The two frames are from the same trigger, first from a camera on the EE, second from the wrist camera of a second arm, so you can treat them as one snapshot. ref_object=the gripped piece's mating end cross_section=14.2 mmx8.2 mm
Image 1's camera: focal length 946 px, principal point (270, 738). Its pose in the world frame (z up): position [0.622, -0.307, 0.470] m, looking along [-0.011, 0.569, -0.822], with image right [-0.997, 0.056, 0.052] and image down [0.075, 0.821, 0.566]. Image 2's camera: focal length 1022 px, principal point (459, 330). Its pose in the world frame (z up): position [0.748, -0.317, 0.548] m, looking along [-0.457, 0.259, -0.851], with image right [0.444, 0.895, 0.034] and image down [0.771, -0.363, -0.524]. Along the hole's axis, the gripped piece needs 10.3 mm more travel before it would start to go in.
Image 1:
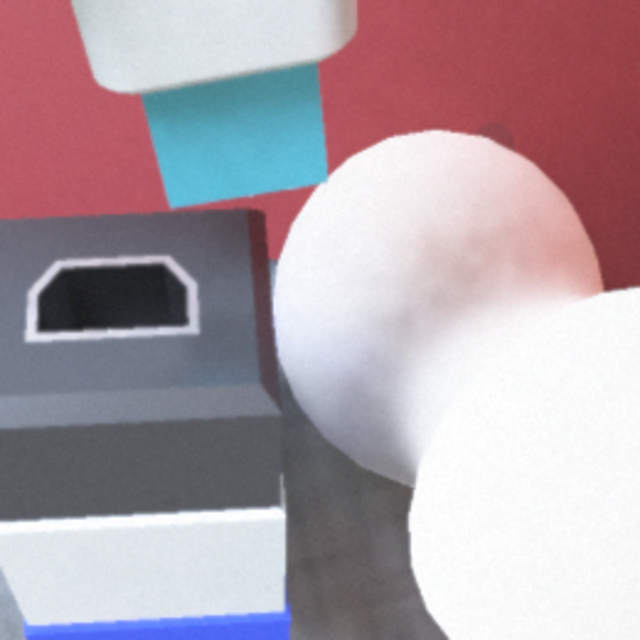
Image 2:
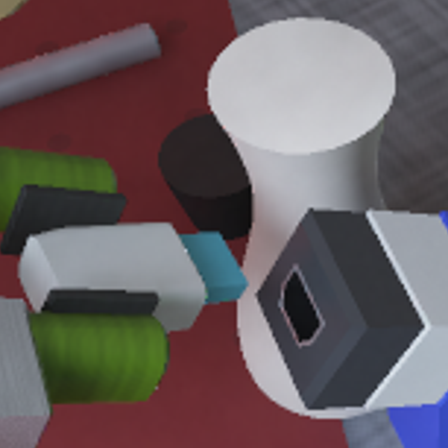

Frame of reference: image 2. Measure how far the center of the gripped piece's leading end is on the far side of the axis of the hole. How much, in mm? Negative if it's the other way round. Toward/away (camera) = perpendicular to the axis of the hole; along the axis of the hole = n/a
11.8
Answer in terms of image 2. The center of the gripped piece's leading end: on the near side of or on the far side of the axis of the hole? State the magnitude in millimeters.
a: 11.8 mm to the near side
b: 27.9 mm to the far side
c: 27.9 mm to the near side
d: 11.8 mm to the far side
d
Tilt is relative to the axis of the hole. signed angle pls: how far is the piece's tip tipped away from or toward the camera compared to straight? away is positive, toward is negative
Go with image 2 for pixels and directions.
+5°
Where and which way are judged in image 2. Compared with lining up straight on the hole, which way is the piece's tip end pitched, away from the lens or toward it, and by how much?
Away from the lens, 5°
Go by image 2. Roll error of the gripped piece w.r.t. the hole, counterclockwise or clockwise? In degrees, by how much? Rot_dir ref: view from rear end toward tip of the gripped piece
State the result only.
1° clockwise
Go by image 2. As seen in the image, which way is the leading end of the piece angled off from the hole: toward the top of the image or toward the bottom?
top
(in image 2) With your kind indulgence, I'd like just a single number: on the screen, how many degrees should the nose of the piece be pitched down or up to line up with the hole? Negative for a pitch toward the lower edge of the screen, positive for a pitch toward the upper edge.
-6°
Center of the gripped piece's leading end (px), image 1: (247, 166)
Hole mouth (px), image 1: (112, 297)
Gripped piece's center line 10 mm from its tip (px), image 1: (227, 50)
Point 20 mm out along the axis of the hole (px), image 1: (73, 89)
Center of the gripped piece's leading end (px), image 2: (227, 270)
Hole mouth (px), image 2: (299, 309)
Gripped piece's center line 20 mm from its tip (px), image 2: (140, 279)
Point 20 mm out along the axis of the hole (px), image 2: (212, 309)
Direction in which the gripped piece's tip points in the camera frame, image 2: [0.69, -0.13, 0.72]
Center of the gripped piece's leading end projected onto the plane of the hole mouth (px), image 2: (270, 271)
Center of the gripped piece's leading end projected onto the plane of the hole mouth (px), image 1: (249, 263)
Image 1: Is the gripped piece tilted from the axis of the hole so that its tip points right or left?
Right
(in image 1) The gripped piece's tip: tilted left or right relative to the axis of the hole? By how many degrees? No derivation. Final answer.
8° right
